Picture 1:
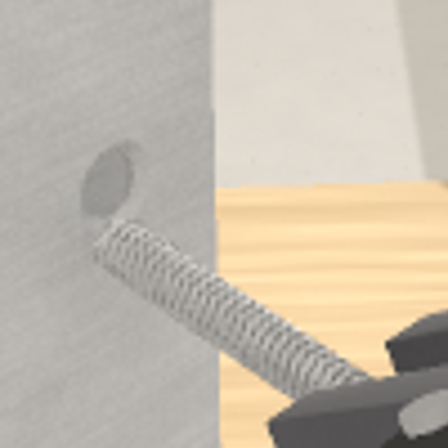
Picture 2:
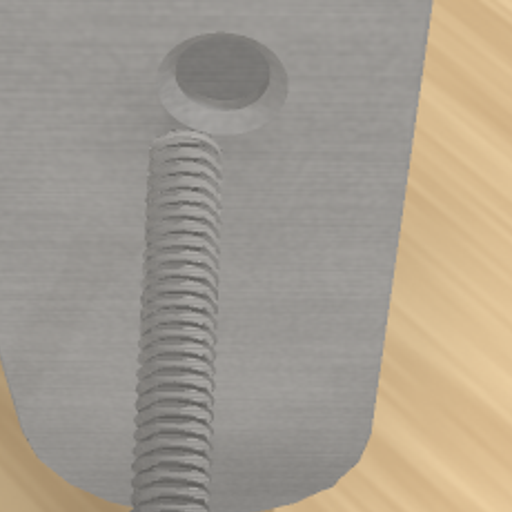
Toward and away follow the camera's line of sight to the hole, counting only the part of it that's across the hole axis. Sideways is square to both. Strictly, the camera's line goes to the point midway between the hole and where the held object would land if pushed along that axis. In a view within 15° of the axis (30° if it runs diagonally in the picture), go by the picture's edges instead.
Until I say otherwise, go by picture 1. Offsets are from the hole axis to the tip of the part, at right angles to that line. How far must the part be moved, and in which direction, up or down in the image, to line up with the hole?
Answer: 4.9 mm up

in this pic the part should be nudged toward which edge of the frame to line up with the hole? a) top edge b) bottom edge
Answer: a

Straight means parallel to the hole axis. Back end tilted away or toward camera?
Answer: away

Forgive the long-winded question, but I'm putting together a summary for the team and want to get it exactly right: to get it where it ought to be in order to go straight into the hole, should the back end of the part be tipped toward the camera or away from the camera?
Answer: Toward

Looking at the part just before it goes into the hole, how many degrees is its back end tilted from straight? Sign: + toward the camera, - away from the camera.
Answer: -5.1°

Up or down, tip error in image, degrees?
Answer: Up 7.9°
